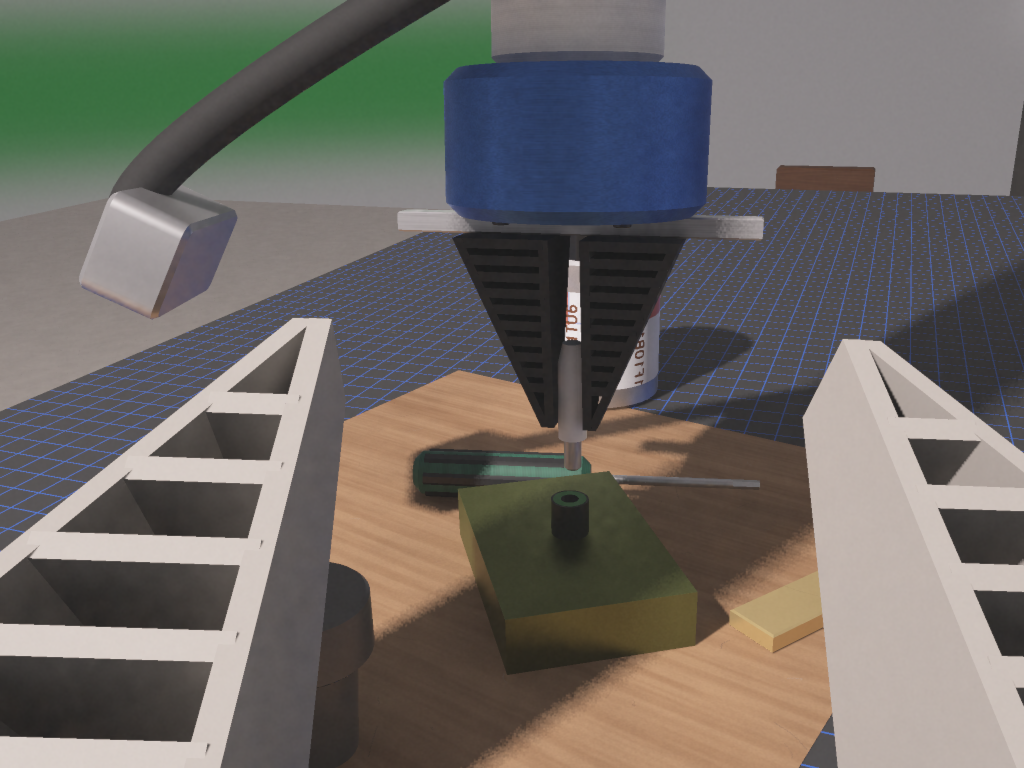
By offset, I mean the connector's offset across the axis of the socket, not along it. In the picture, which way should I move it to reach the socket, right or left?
left

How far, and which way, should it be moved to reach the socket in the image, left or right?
1.0 mm left

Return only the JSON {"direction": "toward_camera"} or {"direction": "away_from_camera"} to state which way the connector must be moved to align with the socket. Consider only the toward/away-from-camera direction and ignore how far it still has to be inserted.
{"direction": "away_from_camera"}

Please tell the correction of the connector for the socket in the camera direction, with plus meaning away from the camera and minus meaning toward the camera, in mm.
+2.4 mm
